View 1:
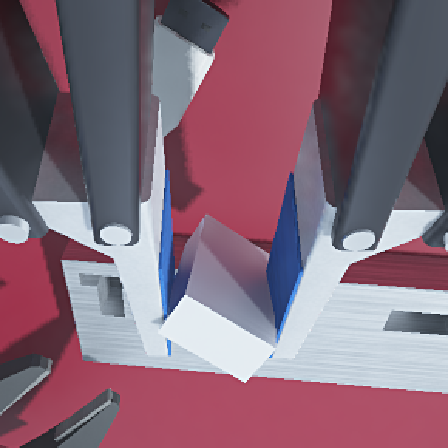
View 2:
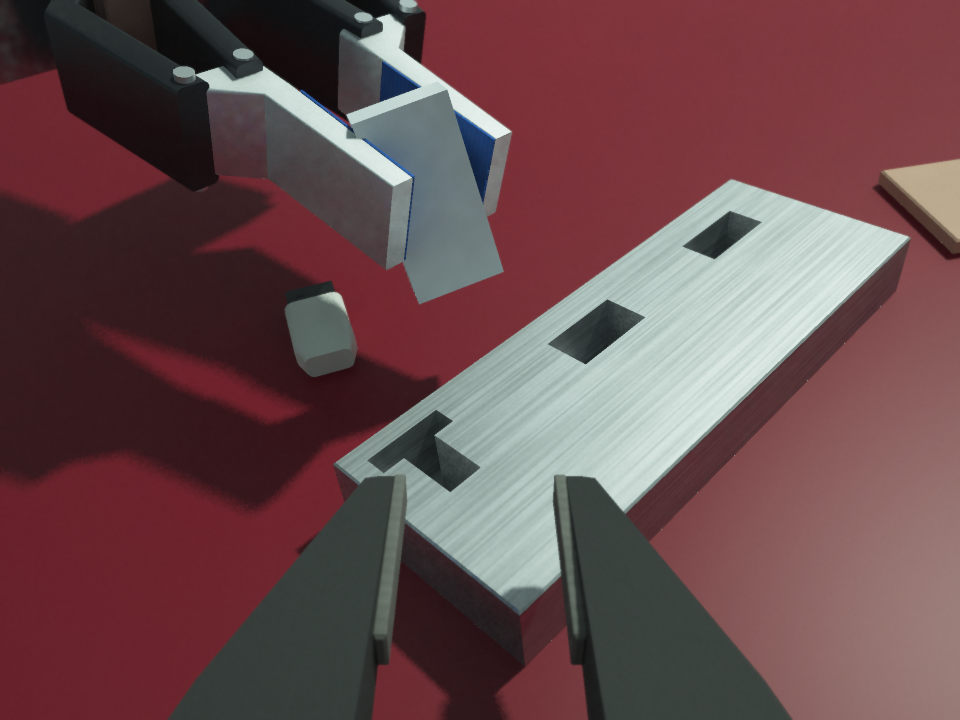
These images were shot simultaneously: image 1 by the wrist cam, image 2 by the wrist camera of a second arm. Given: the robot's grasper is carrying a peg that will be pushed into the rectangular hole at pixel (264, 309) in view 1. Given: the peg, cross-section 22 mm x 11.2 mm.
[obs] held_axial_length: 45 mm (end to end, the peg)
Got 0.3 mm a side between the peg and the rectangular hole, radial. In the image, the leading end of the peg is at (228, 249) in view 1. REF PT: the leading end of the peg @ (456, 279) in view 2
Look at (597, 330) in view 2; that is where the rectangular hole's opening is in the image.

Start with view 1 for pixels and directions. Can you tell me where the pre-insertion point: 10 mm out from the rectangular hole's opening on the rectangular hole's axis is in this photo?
(264, 331)
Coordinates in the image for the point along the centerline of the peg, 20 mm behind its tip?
(224, 283)
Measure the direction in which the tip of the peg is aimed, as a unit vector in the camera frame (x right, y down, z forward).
[0.10, -0.52, 0.85]
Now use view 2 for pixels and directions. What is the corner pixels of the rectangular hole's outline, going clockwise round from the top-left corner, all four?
(547, 344), (607, 299), (645, 317), (585, 364)
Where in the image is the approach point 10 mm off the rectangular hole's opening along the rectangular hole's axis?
(597, 296)
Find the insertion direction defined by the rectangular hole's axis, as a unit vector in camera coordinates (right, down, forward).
[0.09, 0.76, 0.65]
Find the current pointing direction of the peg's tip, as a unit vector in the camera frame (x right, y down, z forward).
[0.28, 0.82, 0.50]
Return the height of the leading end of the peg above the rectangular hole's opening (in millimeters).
9.2
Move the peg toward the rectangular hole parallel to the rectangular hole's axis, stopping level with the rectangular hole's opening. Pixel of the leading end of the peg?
(460, 309)
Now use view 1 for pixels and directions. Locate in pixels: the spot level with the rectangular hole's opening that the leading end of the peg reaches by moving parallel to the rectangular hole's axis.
(229, 230)
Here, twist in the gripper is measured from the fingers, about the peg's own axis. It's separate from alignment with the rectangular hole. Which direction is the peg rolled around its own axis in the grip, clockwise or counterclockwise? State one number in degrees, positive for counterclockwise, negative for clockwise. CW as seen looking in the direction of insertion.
-31
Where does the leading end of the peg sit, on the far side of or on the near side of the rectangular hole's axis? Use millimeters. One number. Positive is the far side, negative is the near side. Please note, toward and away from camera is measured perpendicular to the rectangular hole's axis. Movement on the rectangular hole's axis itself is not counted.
-33.6
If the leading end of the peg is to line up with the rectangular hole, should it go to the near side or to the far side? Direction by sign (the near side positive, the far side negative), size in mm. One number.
-33.6
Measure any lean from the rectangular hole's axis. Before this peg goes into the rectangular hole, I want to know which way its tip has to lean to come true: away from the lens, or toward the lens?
Toward the lens
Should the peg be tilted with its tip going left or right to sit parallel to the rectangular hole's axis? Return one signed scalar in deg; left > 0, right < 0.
1
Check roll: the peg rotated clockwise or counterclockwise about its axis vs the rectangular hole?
Clockwise
